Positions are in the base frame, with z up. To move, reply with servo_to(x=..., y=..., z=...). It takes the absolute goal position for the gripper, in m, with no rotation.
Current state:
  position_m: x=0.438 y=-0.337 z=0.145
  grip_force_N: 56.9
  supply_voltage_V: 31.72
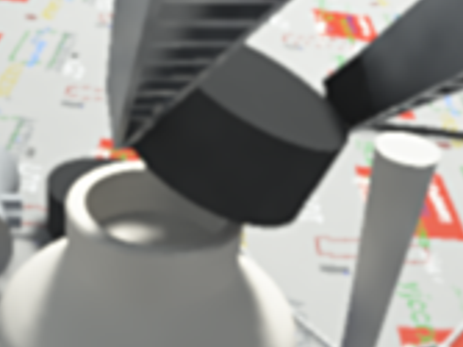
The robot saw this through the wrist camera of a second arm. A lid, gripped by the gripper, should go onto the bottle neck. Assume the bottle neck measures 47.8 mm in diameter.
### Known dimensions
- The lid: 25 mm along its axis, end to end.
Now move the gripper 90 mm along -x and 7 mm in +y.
servo_to(x=0.348, y=-0.330, z=0.145)
